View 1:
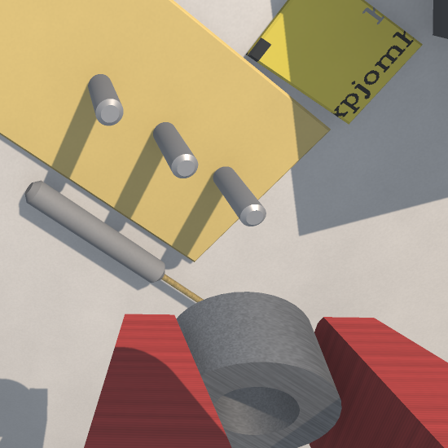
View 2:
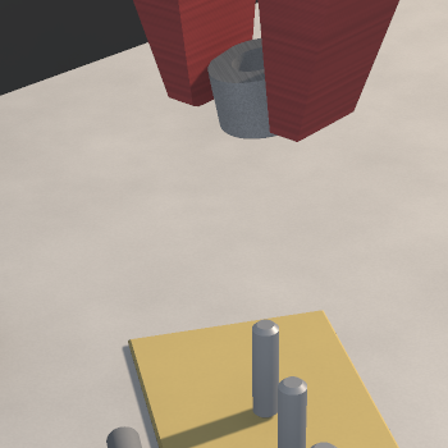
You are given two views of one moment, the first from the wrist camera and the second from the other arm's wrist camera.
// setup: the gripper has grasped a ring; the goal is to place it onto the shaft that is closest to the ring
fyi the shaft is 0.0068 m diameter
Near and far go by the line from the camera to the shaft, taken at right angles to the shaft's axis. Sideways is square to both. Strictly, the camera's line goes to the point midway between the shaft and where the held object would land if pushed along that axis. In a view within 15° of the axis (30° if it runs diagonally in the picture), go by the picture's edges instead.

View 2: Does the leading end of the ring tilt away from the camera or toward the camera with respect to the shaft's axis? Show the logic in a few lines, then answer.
If it were straight, the ring would be seen about 66° from end-on
It's seen about 64° from end-on
Its rear end leans 66 - 64 = 2° toward the camera, so its leading end points away from the camera
Final answer: away
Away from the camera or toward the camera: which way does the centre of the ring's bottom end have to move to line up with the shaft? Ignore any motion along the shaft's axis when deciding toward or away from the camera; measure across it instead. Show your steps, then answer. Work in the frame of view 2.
View 2: leading end at [268, 115], shaft at [292, 382]
View 1: leading end at [237, 339], shaft at [185, 168]
Let g be the gap along the axis, d the offset away from view 2's camera, and s the offset to the right in view 2
s ≈ -5.7 mm
In view 2 it looks 52.9 mm out along the axis: 0.8 g + 0.6 d + 0.01 s = 52.9
In view 1 it looks 25.2 mm out along the axis: 0.46 g - 0.88 d - 0.07 s = 25.2
Solving: g = 62.7 mm, d = 4.6 mm
Final answer: toward
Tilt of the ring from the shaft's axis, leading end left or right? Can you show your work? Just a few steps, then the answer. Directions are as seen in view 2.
Leading end at [268, 115]
10 mm back along its center line: [259, 67]
If it were straight, that would be at [268, 66]
The difference has a component of 9.0 px left
At about 5.19 px/mm, that's 9.0 / 5.19 = 1.7 mm
Its rear end leans asin(1.7 / 10) = 10° that way, so its leading end points right
Final answer: right
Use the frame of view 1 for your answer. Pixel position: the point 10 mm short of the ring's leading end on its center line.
[252, 399]
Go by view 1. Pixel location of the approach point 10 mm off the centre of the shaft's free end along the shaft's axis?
[195, 185]
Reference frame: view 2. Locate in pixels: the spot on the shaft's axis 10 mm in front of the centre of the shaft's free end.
[293, 346]
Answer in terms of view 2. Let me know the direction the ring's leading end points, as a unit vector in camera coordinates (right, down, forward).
[0.22, 0.74, 0.63]
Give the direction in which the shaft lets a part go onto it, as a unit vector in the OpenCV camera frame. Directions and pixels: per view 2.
[0.04, 0.78, 0.63]
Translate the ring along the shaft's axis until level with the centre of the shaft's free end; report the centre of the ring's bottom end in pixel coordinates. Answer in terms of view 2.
[268, 369]
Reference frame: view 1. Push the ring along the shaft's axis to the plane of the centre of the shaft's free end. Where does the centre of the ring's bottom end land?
[156, 168]
